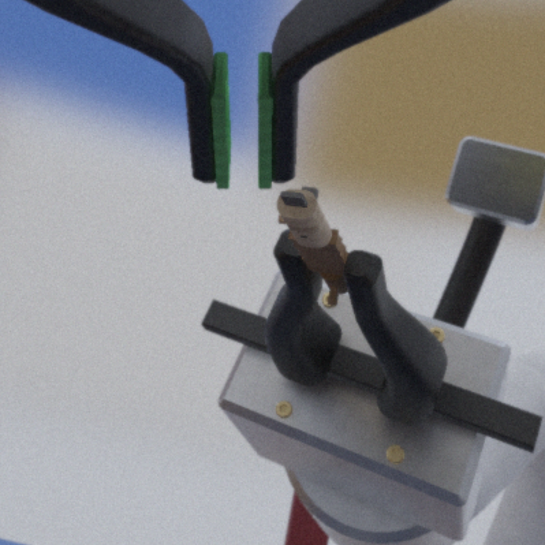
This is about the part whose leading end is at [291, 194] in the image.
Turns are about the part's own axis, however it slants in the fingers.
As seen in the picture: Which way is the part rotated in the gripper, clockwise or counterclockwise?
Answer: Counterclockwise
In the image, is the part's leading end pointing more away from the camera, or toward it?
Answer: Toward
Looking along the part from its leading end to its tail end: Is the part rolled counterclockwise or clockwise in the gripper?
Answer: Counterclockwise
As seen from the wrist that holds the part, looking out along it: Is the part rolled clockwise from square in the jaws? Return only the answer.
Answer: Yes
